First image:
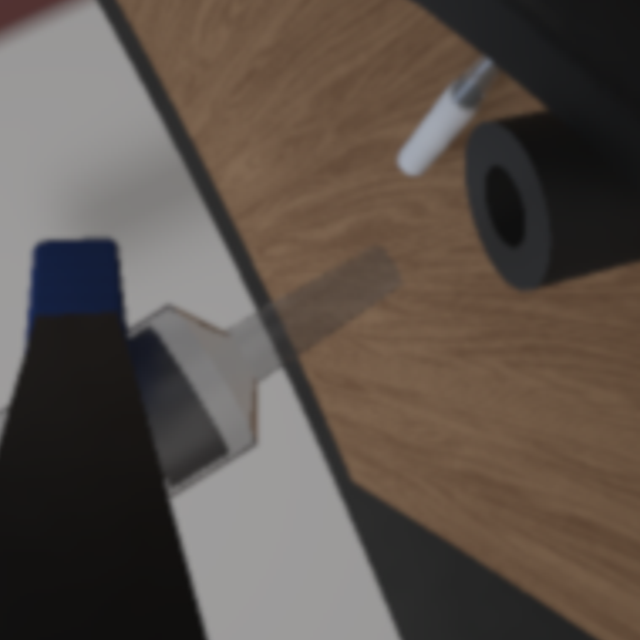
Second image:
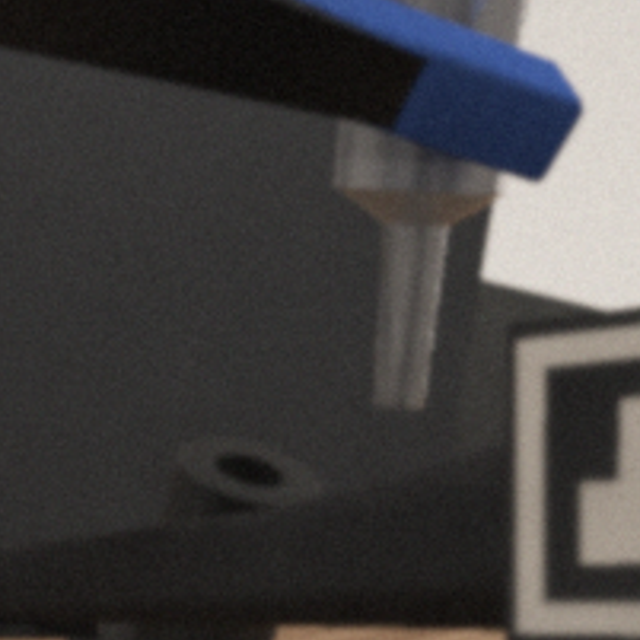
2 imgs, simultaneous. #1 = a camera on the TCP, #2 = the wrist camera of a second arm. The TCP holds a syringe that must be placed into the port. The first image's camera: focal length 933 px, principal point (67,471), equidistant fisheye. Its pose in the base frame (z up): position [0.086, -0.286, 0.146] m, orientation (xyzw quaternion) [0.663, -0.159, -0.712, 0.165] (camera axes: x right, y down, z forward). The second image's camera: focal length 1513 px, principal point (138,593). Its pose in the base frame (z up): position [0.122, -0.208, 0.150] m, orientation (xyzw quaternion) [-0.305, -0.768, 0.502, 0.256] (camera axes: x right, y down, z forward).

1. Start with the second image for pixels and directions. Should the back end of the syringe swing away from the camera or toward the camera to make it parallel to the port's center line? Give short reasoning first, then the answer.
If it were straight, the syringe would be seen about 71° from end-on
It's seen about 81° from end-on
Its back end leans 81 - 71 = 10° away from the camera, so its tip points toward the camera
Final answer: toward

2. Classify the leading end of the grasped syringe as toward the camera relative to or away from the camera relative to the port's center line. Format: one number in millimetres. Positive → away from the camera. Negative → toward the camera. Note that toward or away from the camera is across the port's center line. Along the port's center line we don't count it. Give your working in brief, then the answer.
The second image: tip at (398,405), port at (249,470)
The first image: tip at (387,265), port at (504,206)
Let g be the gap along the axis, d the offset away from the second image's camera, and s the offset to the right in the second image
s ≈ 10.8 mm
In the second image it looks 9.5 mm out along the axis: 0.92 g + 0.38 d - 0.02 s = 9.5
In the first image it looks 2.6 mm across the axis (down is positive): 0.65 d - 0.76 s = 2.6
Solving: g = 3.7 mm, d = 16.6 mm
Final answer: +16.6

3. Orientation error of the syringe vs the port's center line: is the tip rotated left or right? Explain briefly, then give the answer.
Tip at (398,405)
20 mm back along its center line: (420,180)
If it were straight, that would be at (468,192)
The difference has a component of 49.3 px left
At about 11.54 px/mm, that's 49.3 / 11.54 = 4.3 mm
Its back end leans asin(4.3 / 20) = 12° that way, so its tip points right
Final answer: right
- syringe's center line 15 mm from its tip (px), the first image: (251,350)
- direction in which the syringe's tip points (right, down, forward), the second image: [-0.05, 0.96, 0.28]
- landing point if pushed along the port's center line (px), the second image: (387,438)
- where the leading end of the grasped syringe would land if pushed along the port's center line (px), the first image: (421,256)

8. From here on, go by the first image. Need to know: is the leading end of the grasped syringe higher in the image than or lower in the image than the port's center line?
lower

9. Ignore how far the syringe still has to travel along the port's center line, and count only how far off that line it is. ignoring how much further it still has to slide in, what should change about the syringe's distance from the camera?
make it closer

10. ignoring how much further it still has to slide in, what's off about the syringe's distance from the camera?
it's too far
